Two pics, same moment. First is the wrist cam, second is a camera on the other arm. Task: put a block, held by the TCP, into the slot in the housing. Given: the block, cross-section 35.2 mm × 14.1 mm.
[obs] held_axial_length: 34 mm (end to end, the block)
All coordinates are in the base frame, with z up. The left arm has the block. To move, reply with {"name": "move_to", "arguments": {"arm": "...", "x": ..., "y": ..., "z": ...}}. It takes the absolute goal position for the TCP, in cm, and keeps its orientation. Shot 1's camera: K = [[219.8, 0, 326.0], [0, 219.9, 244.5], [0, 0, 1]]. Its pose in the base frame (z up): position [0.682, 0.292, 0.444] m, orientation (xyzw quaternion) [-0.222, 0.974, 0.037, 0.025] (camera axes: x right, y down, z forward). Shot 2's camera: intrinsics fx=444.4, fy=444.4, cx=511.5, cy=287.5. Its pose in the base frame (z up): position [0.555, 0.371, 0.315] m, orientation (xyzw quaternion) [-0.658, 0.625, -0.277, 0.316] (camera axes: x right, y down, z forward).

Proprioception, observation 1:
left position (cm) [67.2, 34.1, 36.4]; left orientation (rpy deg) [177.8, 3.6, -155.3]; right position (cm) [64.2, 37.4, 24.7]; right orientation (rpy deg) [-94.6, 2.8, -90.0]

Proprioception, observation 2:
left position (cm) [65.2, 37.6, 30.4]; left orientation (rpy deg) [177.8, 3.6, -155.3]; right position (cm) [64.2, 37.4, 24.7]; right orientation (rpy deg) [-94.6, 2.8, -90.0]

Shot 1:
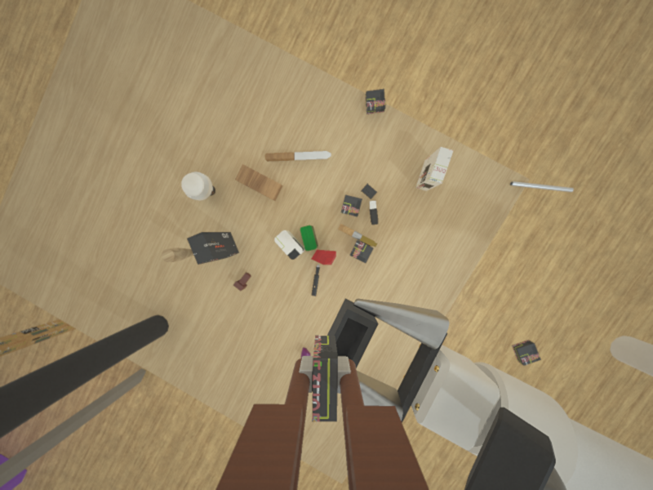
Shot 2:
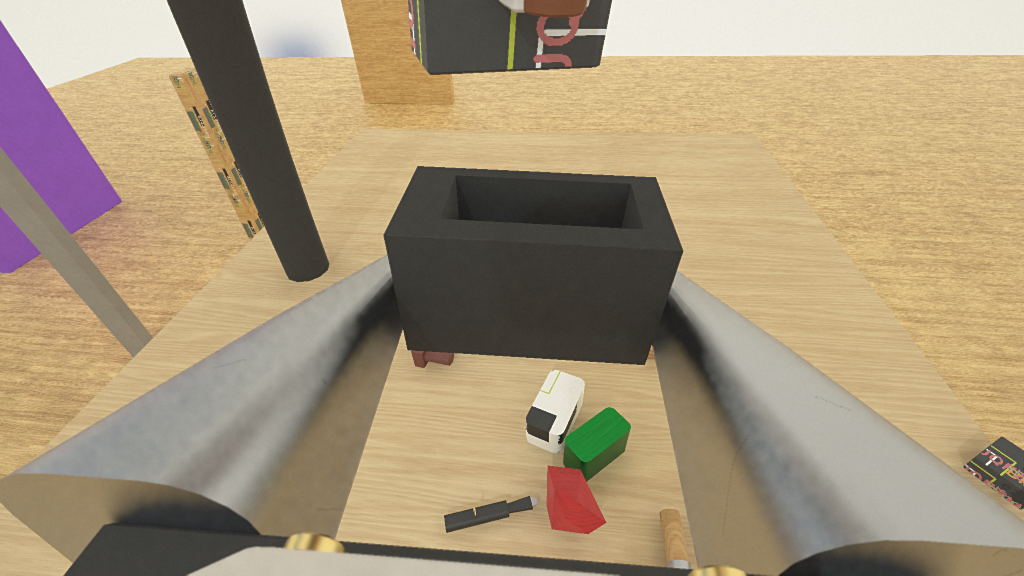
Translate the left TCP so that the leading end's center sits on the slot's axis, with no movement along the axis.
{"name": "move_to", "arguments": {"arm": "left", "x": 63.6, "y": 36.7, "z": 30.3}}
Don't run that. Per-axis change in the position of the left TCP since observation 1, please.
[-2.0, 3.5, -6.0]
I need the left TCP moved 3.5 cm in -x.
{"name": "move_to", "arguments": {"arm": "left", "x": 61.7, "y": 37.6, "z": 30.4}}
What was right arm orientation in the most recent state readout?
[-94.6, 2.8, -90.0]
